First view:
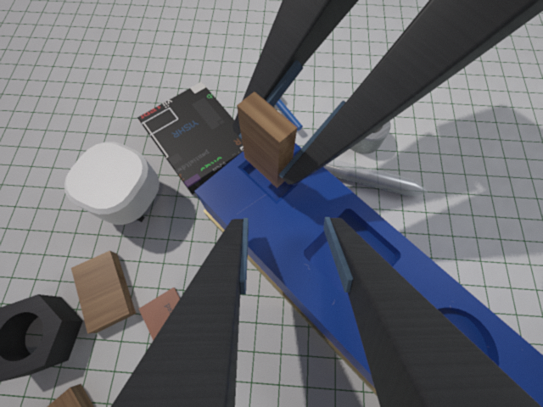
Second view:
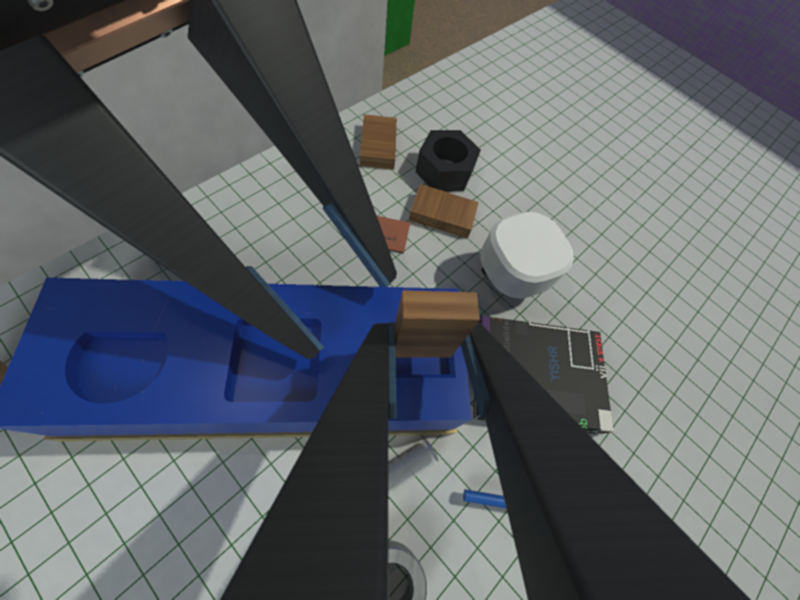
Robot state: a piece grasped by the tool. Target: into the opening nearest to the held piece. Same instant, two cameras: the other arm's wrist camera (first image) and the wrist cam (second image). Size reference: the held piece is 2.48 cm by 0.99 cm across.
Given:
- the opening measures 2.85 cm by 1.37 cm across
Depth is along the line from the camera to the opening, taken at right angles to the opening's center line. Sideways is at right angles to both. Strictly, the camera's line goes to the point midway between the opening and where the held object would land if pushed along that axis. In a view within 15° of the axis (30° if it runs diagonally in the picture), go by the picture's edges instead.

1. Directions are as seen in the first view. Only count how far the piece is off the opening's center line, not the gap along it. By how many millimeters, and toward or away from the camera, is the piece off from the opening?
1.7 mm toward the camera.
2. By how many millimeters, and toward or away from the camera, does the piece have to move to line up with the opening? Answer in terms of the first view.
1.7 mm away from the camera.
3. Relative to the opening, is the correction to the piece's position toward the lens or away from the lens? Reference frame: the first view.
Away from the lens
